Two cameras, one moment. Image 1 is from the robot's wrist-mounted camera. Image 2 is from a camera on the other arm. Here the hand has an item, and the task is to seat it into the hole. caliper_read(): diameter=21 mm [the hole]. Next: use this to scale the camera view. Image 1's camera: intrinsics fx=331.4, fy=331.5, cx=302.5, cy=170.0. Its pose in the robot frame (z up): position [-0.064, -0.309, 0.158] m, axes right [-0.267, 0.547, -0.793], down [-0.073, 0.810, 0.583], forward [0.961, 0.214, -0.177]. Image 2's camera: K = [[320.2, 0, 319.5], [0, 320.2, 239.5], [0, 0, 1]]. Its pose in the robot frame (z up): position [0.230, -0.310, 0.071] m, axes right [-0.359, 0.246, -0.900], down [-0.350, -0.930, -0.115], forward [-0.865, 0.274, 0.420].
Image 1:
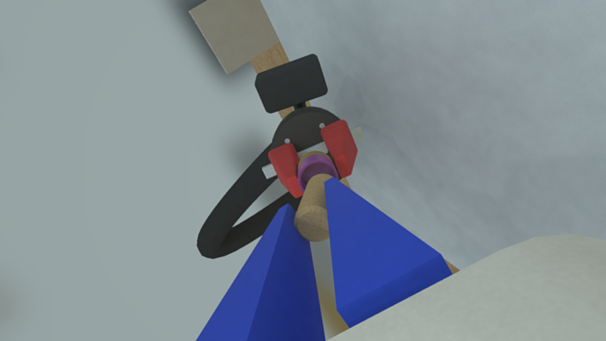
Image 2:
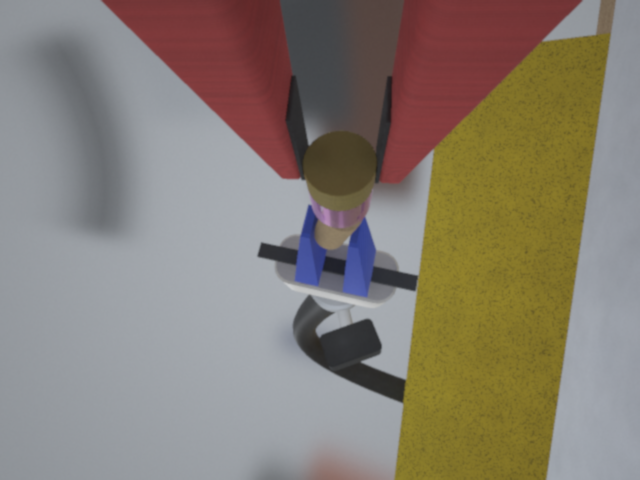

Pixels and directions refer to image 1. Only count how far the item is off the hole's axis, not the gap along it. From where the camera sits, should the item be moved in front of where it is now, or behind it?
in front

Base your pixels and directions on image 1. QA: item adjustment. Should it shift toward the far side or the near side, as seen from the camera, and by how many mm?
Near side, 1.3 mm

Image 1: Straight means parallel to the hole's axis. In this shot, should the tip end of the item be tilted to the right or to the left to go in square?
It should be tilted to the left.

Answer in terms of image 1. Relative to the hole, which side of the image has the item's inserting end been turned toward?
Right

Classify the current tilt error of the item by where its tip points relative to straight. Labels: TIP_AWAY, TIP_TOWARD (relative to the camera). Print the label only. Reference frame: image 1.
TIP_TOWARD

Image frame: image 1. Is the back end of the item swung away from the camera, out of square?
Yes
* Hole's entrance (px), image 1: (318, 179)
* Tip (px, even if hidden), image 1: (323, 187)
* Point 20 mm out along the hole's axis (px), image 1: (321, 190)
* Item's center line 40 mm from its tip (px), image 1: (314, 225)
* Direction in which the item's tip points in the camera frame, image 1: [0.16, -0.36, 0.92]
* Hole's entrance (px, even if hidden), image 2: (340, 200)
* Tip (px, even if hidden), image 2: (344, 210)
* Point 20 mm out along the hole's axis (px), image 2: (341, 218)
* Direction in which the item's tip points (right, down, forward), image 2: [0.14, -0.24, -0.96]
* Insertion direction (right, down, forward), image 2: [-0.08, -0.30, -0.95]
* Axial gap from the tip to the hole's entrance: 13.7 mm
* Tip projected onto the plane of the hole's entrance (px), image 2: (344, 197)
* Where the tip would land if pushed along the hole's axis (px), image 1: (321, 181)

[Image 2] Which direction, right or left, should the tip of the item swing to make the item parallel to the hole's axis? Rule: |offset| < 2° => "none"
Left

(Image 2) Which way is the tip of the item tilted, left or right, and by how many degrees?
Right, 12.3 degrees
